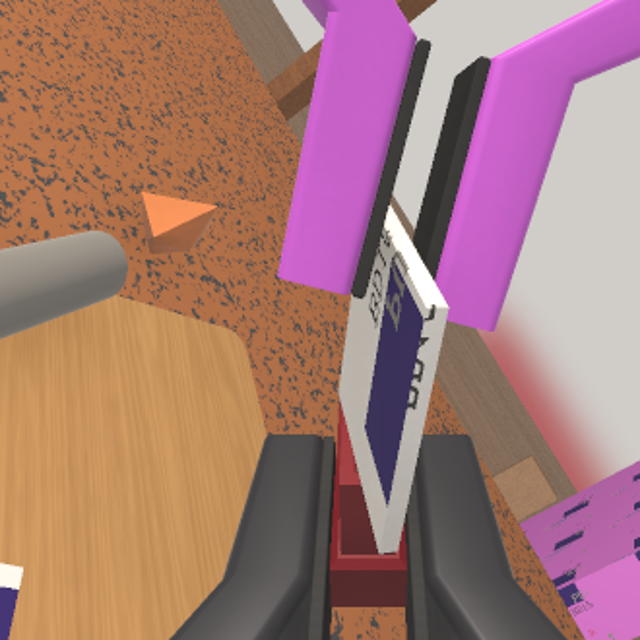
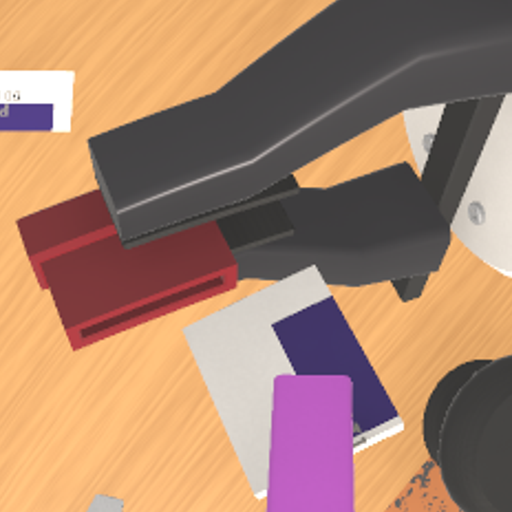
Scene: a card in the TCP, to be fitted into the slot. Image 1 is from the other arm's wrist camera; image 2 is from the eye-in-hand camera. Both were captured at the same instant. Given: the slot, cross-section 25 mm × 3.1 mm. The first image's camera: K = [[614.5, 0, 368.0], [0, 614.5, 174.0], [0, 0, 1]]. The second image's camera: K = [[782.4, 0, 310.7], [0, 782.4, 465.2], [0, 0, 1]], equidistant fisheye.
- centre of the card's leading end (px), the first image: (363,462)
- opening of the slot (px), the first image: (368,398)
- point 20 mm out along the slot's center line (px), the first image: (368,287)
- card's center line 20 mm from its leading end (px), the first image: (385,331)
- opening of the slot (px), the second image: (153,307)
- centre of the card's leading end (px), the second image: (249,298)
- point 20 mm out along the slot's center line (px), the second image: (200,411)
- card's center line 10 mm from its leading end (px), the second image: (272,345)
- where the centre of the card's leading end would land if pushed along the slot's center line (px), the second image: (238,277)
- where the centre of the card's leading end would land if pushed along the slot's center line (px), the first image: (363,486)

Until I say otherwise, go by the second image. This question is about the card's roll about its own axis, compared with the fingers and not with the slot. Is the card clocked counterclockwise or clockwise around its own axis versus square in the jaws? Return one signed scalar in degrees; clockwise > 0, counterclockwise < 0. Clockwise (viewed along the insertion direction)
-15

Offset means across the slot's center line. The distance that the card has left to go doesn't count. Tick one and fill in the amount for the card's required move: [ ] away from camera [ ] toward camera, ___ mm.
Toward camera, 3.3 mm

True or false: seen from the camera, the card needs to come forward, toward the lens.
True

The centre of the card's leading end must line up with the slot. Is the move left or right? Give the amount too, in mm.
14.6 mm left

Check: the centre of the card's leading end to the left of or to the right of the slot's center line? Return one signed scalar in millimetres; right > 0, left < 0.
14.6

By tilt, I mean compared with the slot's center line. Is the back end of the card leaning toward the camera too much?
Yes

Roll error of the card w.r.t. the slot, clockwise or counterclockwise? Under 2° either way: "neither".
counterclockwise

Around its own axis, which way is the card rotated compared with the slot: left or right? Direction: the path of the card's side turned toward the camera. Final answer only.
left

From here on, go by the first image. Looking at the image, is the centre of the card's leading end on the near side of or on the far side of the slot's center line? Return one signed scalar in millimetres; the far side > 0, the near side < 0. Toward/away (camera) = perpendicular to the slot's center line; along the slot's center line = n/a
-15.0

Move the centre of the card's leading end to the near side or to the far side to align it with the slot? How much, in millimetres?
15.0 mm to the far side
